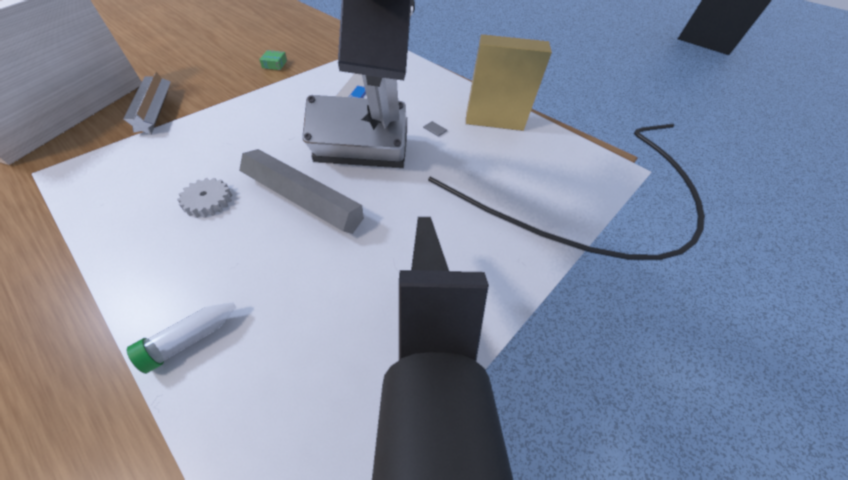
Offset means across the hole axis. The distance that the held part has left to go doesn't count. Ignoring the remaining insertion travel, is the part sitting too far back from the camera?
No.
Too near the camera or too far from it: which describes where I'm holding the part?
Too near the camera.
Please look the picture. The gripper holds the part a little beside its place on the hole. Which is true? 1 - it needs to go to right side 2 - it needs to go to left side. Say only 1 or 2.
2
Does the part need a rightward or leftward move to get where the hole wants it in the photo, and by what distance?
Leftward, 10 mm
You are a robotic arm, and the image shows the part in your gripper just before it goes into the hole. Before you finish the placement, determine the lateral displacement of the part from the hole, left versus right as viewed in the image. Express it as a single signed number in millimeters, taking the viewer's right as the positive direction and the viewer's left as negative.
+10 mm
